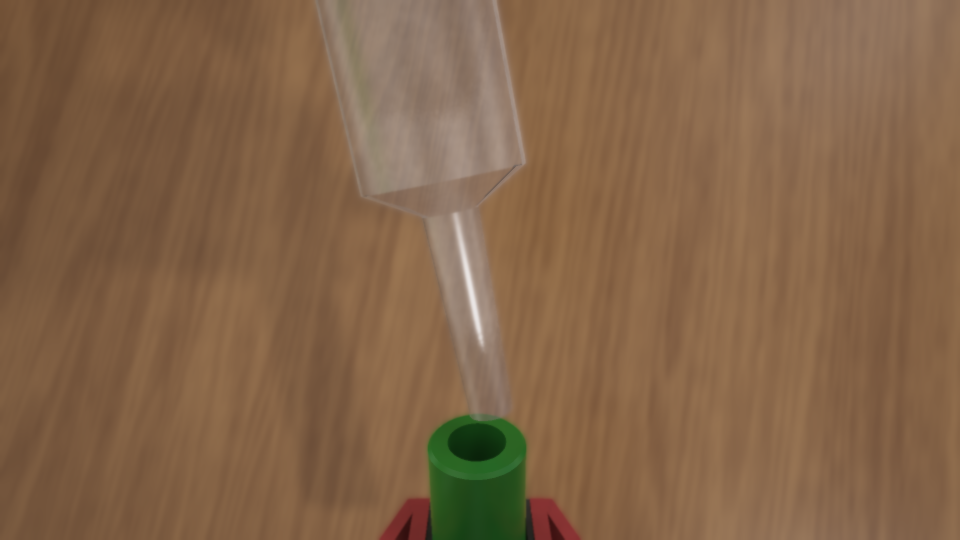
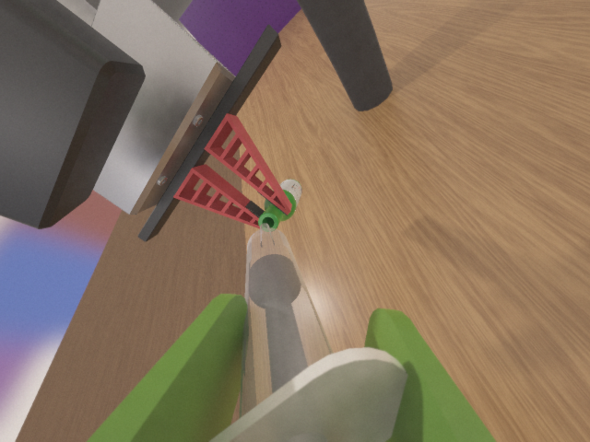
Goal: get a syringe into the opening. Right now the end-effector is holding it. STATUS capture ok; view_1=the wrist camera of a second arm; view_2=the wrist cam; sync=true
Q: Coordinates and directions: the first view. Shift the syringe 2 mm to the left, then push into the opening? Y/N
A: No. Swing the syringe's rear end 10° to the right and 13° nearer to the camera, pivoting on its tip. Then make that move, and push it straight in.
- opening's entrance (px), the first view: (476, 441)
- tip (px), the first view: (491, 410)
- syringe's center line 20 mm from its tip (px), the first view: (450, 214)
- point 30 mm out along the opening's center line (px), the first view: (470, 148)
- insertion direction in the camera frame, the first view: [0.02, 0.92, 0.39]
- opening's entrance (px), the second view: (268, 222)
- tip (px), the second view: (264, 227)
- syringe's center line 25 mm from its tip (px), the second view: (268, 248)
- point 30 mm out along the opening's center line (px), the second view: (250, 247)
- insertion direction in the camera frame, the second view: [0.11, -0.31, 0.94]
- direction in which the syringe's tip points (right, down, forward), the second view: [-0.17, -0.31, 0.93]
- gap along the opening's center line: 4 mm
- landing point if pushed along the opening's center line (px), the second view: (266, 225)
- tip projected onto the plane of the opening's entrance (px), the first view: (491, 440)
